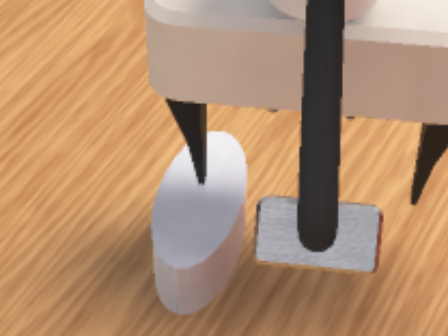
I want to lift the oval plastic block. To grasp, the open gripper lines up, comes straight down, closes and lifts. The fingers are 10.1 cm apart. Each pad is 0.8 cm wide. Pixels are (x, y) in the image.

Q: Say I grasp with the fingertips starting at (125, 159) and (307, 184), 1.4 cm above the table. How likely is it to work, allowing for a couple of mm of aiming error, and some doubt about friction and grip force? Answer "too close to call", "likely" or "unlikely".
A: too close to call
